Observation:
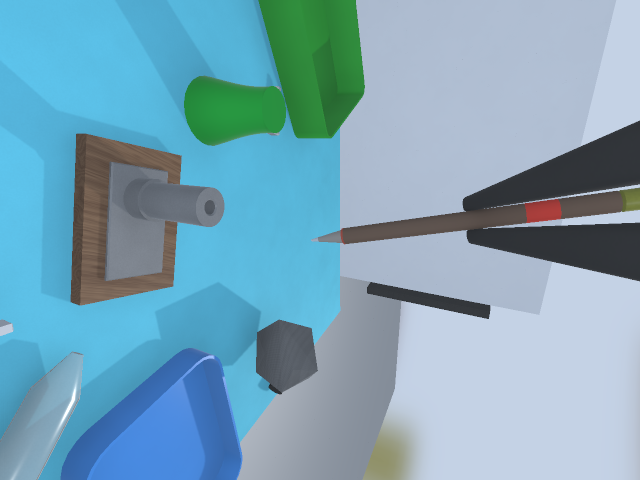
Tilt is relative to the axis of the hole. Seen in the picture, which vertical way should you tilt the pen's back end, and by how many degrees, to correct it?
Down, 14°

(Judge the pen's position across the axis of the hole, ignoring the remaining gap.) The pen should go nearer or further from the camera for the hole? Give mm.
Nearer, 5 mm.

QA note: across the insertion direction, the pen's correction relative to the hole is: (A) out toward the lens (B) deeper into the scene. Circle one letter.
A

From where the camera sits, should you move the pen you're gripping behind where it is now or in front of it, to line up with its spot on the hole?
In front

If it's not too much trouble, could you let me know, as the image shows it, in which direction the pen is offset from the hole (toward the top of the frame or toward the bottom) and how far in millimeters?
Toward the bottom of the frame, 10 mm
